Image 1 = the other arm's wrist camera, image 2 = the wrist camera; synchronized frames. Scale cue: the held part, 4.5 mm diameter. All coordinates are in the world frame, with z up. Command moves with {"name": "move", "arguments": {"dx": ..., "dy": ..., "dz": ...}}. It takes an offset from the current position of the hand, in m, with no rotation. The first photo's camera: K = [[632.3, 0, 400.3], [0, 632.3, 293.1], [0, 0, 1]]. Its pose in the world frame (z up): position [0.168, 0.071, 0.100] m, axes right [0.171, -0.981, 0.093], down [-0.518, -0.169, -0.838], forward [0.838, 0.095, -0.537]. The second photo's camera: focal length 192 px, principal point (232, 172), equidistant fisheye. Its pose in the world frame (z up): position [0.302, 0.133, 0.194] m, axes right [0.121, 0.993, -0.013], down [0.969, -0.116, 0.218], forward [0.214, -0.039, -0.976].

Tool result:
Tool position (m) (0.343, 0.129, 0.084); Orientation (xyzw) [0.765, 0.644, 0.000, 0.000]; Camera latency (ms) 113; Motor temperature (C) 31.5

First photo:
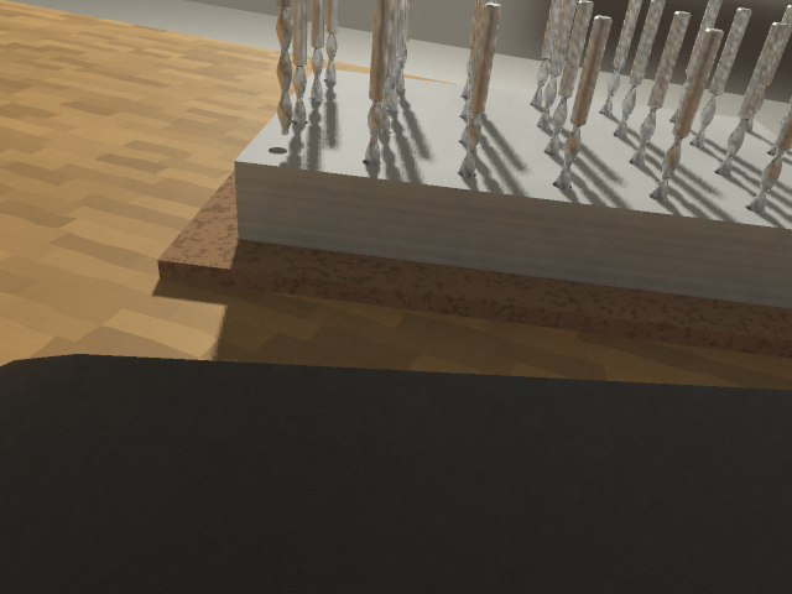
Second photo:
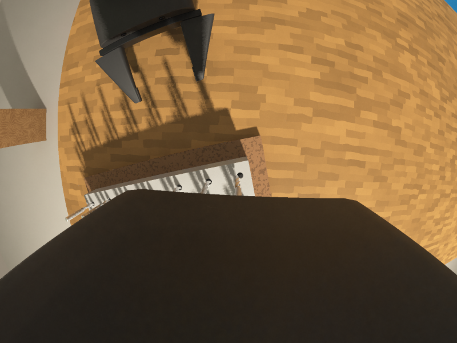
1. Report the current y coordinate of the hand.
0.129

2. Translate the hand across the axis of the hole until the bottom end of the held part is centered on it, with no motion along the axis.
{"name": "move", "arguments": {"dx": 0.000, "dy": 0.002, "dz": 0.000}}

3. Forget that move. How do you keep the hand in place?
{"name": "move", "arguments": {"dx": 0.000, "dy": 0.000, "dz": 0.000}}
